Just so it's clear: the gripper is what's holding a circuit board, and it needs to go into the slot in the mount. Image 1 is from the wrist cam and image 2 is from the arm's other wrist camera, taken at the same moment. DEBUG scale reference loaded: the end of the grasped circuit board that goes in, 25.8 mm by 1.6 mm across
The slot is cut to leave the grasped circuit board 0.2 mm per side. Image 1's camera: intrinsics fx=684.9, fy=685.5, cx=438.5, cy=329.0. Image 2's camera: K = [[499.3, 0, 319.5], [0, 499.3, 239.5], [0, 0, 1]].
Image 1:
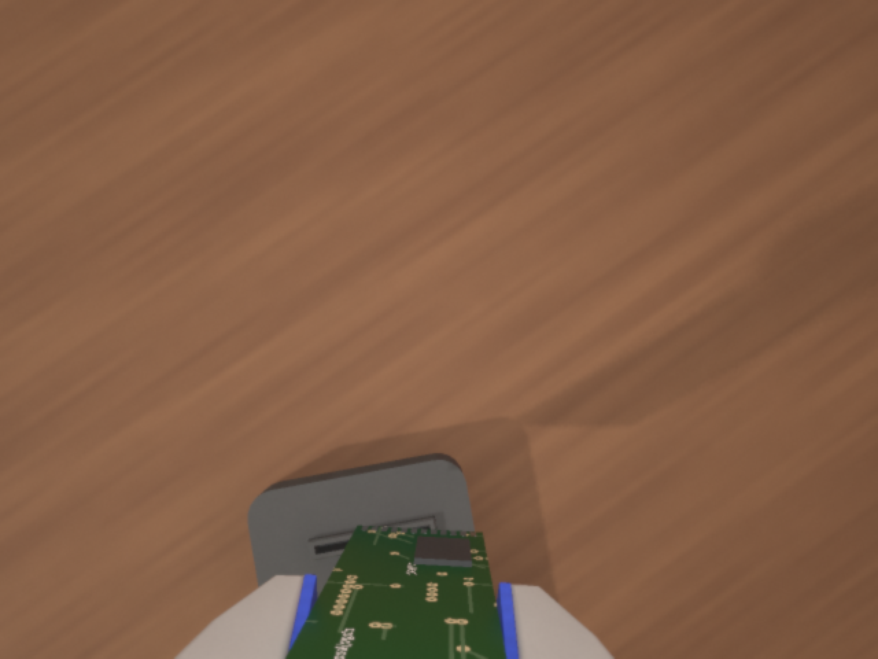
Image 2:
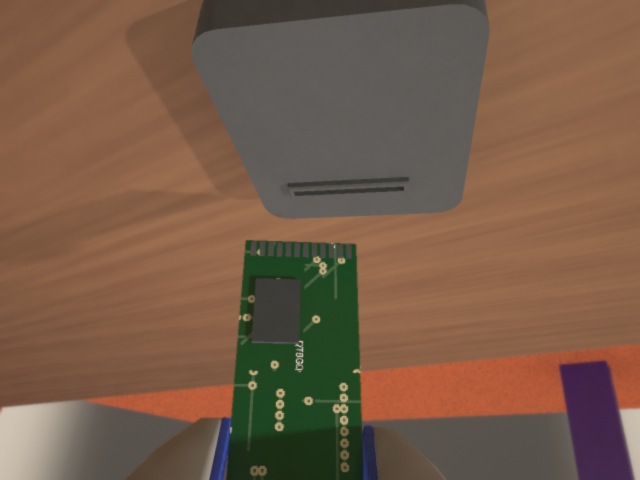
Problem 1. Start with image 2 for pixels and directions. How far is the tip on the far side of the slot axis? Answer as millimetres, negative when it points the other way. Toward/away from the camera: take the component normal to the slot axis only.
+4.7
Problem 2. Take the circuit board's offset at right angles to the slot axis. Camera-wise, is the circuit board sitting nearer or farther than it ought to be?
farther
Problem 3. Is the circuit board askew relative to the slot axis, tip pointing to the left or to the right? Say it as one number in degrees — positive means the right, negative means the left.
-2.5
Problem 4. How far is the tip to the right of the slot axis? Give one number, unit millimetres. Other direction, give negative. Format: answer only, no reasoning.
-10.4
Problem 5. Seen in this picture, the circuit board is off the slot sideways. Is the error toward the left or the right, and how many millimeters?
Toward the left, 10.4 mm
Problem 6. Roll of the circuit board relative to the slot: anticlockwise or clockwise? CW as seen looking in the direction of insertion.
Clockwise
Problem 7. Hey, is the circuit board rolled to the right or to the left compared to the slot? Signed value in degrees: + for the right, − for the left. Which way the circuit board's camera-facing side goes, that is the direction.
+13.0
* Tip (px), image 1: (419, 532)
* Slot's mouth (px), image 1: (372, 539)
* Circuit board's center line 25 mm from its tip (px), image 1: (413, 570)
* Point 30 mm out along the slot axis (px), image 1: (361, 585)
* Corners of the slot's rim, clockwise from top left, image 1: (313, 546), (429, 524), (431, 532), (315, 554)
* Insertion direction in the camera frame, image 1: [-0.03, 0.03, 1.00]
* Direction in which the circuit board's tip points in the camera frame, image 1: [0.01, 0.04, 1.00]
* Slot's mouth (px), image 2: (348, 191)
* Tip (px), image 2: (301, 243)
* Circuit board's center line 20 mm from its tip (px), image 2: (299, 325)
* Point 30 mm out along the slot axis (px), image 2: (344, 311)
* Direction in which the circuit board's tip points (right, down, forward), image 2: [0.00, -0.89, 0.46]
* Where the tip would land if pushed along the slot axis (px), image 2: (304, 199)
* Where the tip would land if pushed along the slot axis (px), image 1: (419, 518)
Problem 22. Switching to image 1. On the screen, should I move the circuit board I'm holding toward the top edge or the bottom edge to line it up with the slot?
bottom
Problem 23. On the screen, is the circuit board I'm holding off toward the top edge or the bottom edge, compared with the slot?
top
